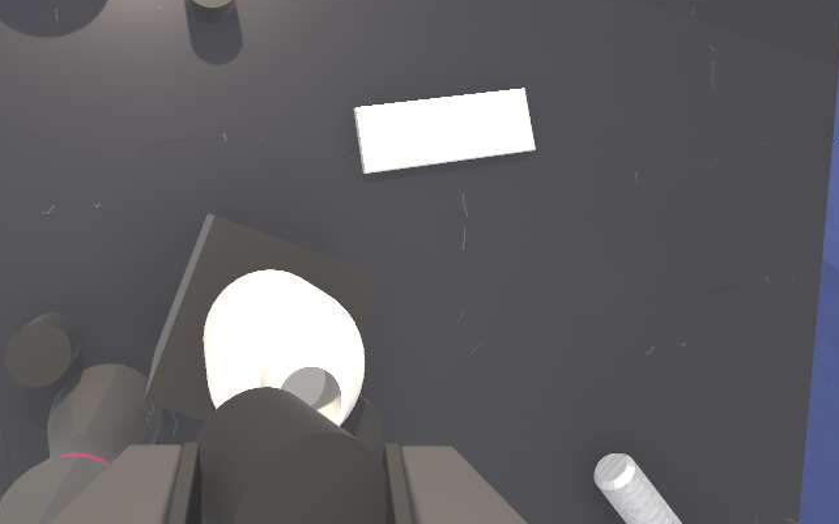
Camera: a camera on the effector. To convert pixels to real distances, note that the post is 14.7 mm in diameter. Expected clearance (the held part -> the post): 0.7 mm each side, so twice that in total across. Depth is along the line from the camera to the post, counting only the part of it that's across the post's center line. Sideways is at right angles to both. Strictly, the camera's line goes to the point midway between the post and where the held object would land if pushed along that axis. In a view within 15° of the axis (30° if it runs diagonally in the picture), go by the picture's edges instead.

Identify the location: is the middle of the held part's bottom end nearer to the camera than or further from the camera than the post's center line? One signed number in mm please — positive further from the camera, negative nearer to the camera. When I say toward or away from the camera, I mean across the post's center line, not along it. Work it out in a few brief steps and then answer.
Leading end at (257, 460), post at (310, 400)
Gap along the axis ≈ 25.2 mm
Pushed straight on, it lands at (242, 404)
Its miss has a component of 30.4 px nearer to the camera
Scale that way ≈ 5.61 px/mm
Offset = 30.4 / 5.61 = 5.4 mm
=> -5.4
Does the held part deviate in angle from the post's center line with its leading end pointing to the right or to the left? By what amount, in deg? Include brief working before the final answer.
Leading end at (257, 460)
10 mm back along its center line: (284, 490)
If it were straight, that would be at (266, 493)
The difference has a component of 17.3 px to the right
At about 8.47 px/mm, that's 17.3 / 8.47 = 2.0 mm
Its back end leans asin(2.0 / 10) = 12° that way, so its leading end points to the left
=> Left, 12 degrees
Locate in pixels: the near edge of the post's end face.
(293, 364)
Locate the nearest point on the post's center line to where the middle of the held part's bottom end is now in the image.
(344, 454)
